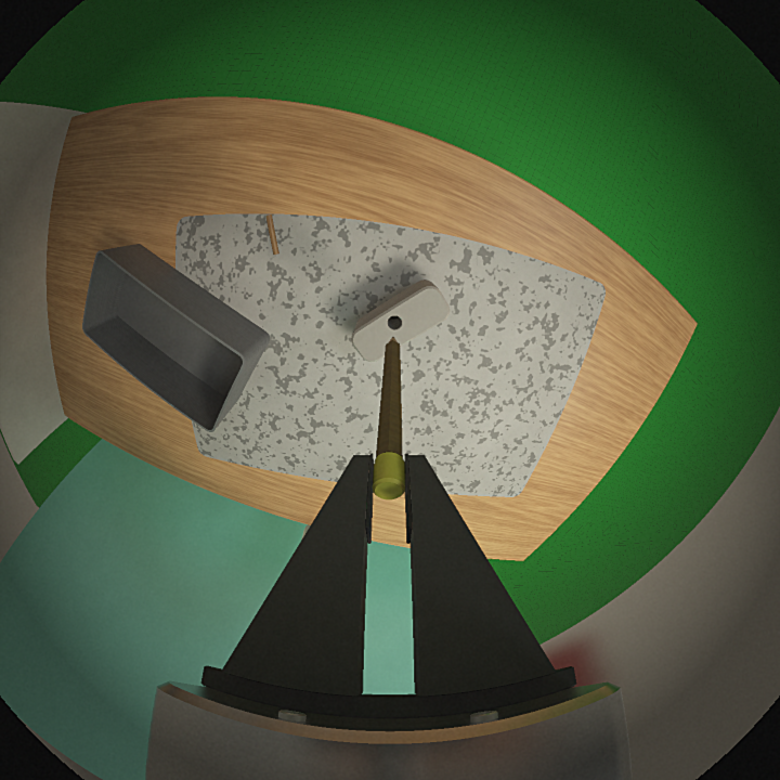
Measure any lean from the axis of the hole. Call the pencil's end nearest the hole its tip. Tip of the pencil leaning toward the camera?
Yes
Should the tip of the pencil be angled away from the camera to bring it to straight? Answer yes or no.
yes
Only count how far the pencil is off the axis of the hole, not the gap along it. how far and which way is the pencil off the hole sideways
1.5 mm left
